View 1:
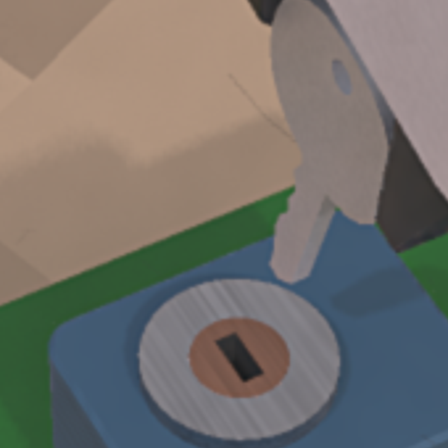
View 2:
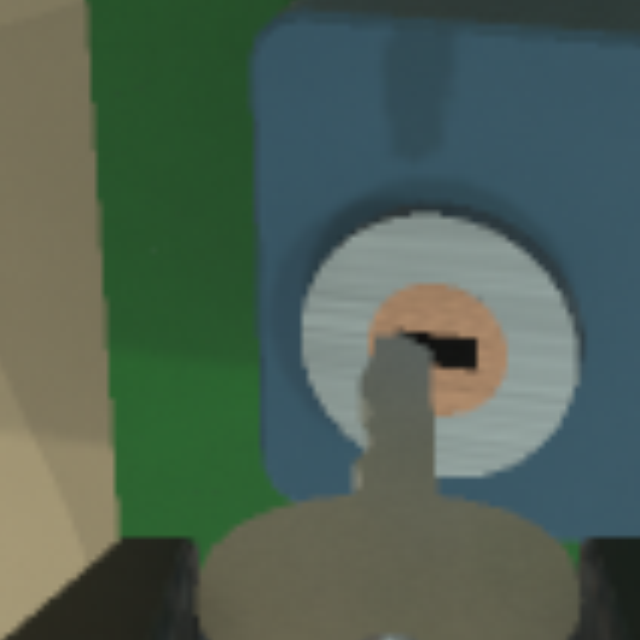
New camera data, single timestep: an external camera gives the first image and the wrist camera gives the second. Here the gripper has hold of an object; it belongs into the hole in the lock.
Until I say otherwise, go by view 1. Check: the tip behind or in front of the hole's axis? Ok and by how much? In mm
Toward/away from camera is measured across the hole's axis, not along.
3.9 mm behind
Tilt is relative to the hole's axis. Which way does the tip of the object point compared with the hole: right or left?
Left
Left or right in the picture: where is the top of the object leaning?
Right
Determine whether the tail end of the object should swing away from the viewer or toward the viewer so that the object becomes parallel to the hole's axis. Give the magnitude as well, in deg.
14° away
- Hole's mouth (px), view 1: (239, 357)
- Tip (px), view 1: (282, 267)
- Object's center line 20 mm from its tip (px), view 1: (310, 192)
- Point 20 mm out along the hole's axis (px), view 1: (245, 256)
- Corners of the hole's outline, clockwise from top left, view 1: (214, 341), (235, 332), (265, 373), (243, 383)
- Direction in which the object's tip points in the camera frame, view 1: [-0.15, 0.32, 0.94]
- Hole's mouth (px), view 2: (437, 350)
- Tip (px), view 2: (388, 347)
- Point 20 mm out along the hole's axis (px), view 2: (377, 445)
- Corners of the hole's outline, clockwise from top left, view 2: (396, 329), (478, 338), (477, 370), (396, 361)
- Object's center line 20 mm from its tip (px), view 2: (388, 462)
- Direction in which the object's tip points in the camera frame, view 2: [0.00, -0.45, 0.89]
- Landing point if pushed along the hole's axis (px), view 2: (429, 287)
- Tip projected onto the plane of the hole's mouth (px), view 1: (276, 335)
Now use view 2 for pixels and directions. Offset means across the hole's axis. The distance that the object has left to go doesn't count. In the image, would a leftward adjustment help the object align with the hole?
No
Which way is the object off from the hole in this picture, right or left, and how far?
Left, 0.8 mm
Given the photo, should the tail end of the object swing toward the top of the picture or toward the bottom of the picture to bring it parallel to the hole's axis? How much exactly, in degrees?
1° up
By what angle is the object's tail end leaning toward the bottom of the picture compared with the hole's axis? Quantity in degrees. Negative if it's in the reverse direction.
1
